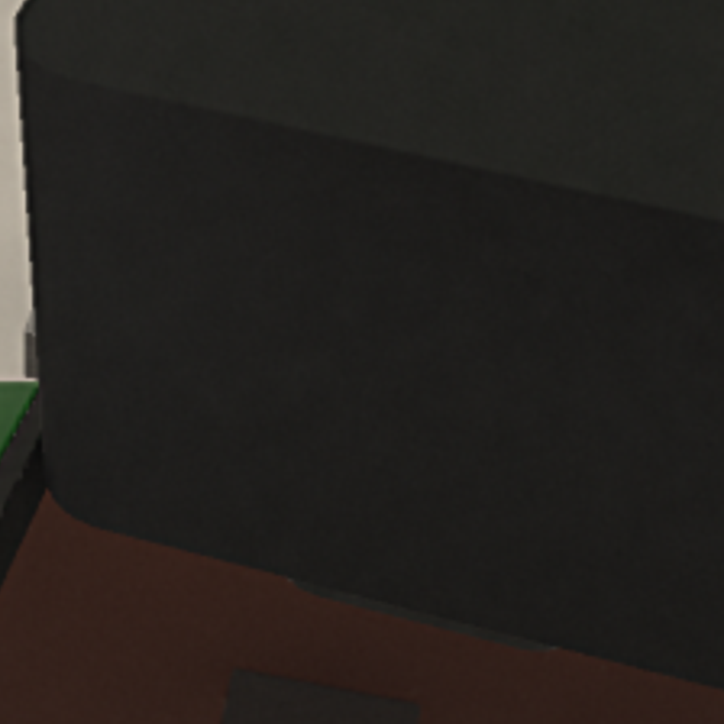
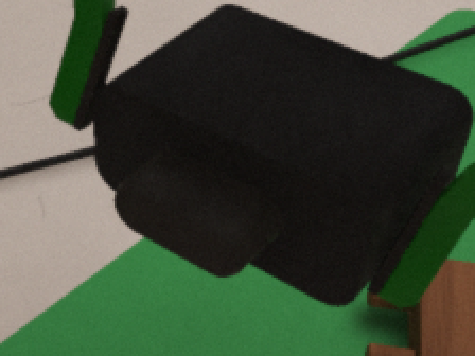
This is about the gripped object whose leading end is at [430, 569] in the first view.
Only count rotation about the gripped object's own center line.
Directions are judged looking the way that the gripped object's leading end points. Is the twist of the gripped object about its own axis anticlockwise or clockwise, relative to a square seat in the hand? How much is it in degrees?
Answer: Clockwise, 11°
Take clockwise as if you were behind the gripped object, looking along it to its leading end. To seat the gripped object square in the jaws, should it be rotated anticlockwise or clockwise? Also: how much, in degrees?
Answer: Anticlockwise, 11°
